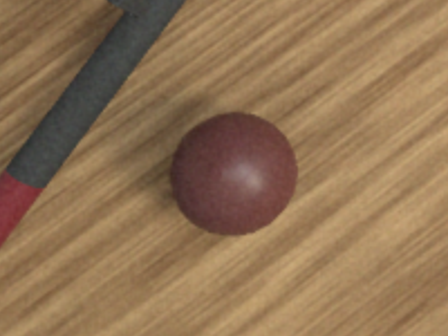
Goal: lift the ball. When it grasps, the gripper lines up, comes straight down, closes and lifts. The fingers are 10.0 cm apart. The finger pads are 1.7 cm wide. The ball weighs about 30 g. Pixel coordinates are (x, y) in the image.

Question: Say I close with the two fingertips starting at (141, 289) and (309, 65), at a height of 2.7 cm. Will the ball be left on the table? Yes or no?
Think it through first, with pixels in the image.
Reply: Way in: clear.
The fingers overlap it by 1.9 cm from their tips.
Width at the pads: 4.4 cm
Once gripped, the pads press on it about 10° from head-on.
Weight: about 30 g
Center of mass: (235, 173), 0.1 cm horizontally from the middle of where it's gripped
The pads can hold that.
Answer: No
